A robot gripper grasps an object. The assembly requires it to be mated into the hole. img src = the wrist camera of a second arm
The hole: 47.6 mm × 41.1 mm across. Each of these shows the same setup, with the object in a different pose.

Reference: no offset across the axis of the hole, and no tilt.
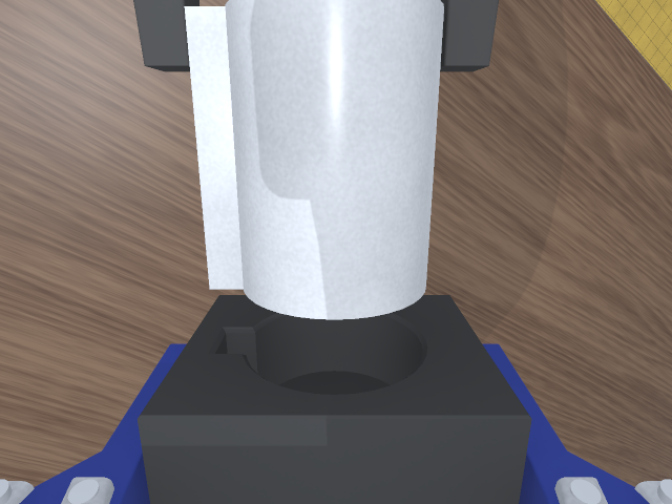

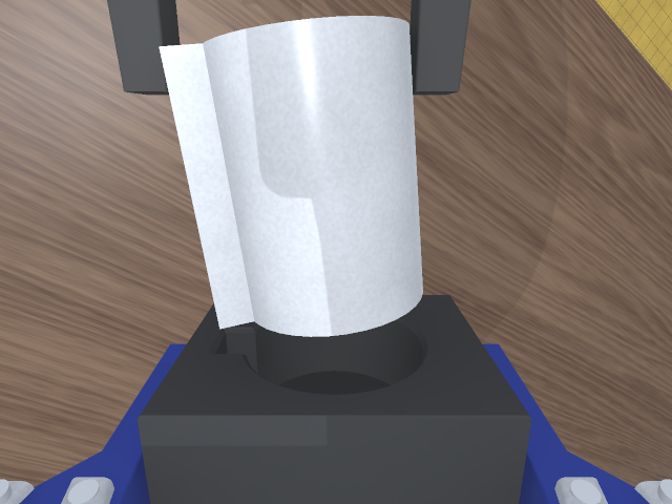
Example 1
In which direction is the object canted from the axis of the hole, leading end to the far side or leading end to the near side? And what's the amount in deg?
1° to the far side
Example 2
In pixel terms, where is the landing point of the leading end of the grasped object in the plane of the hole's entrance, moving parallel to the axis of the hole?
[334, 334]

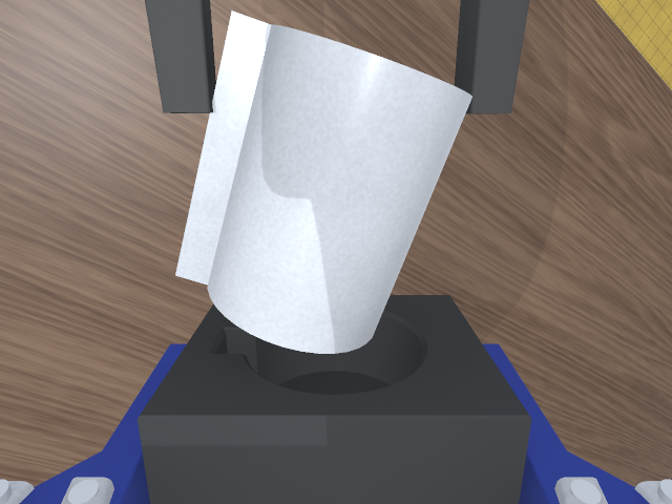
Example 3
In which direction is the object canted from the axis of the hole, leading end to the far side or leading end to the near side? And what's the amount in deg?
5° to the far side
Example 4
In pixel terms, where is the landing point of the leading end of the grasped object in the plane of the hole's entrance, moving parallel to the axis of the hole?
[295, 333]

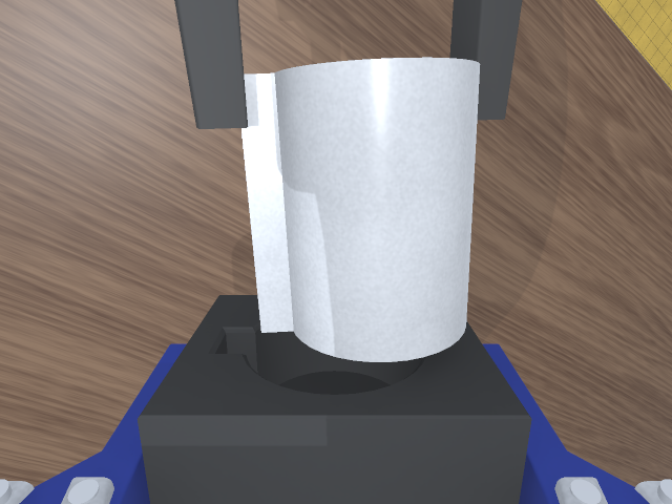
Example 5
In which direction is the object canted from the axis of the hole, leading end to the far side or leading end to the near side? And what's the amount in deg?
0°
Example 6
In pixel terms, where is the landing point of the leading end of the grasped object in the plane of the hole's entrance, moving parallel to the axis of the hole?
[376, 335]

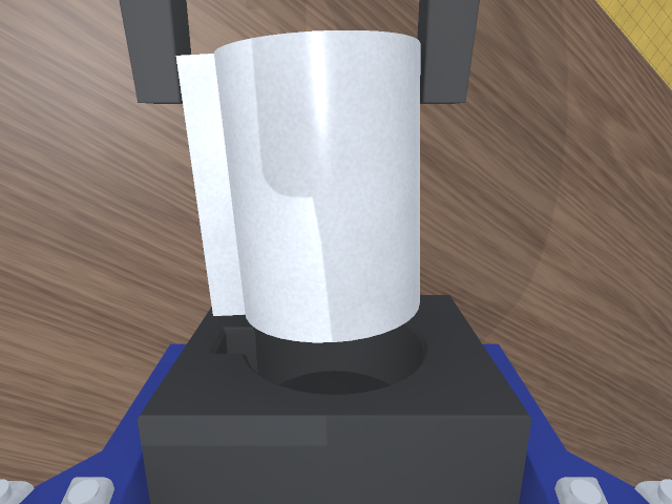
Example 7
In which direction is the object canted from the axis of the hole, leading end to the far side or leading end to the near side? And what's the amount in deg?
0°
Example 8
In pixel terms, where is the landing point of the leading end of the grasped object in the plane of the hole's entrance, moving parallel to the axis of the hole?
[332, 334]
